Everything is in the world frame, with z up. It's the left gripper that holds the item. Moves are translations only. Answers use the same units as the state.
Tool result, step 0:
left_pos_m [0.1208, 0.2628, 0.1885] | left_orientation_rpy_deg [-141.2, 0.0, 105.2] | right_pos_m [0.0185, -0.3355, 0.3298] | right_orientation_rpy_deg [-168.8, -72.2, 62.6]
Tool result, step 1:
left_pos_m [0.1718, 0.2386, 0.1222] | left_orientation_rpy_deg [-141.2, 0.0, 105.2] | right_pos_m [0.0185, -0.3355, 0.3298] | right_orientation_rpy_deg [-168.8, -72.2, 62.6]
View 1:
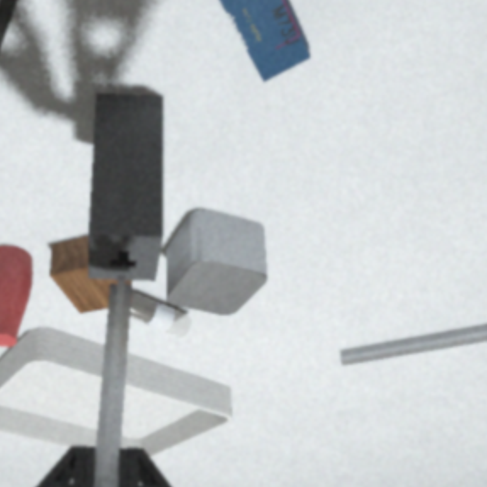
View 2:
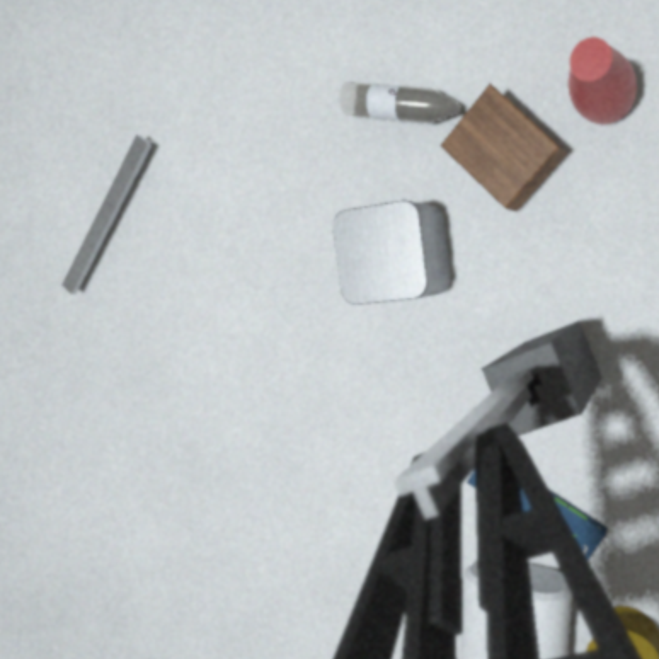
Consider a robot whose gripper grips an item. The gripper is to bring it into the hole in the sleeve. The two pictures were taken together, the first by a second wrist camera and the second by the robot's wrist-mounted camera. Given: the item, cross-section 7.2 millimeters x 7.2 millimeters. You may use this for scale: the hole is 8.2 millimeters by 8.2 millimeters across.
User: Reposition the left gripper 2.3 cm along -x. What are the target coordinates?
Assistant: [0.1488, 0.2386, 0.1222]

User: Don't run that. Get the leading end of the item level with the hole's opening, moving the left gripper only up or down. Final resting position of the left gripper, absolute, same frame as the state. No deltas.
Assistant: [0.1718, 0.2386, 0.1158]
